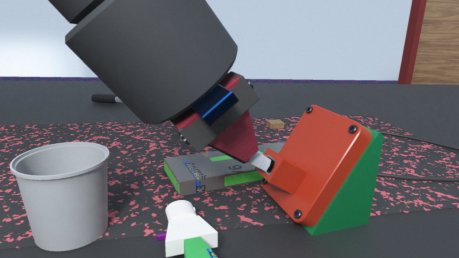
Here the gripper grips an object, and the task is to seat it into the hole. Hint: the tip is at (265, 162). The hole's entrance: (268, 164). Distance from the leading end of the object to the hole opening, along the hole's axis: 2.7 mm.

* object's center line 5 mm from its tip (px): (259, 159)
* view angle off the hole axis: 55°
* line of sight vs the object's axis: 56°
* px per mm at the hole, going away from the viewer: 0.9
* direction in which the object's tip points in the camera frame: [0.79, 0.44, 0.44]
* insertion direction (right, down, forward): [0.79, 0.44, 0.44]
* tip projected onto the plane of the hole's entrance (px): (268, 164)
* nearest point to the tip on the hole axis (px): (265, 162)
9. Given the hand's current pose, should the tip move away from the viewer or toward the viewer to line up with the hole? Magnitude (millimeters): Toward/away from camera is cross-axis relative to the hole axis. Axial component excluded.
0 mm
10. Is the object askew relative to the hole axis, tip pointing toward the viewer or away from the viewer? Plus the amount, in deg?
0°
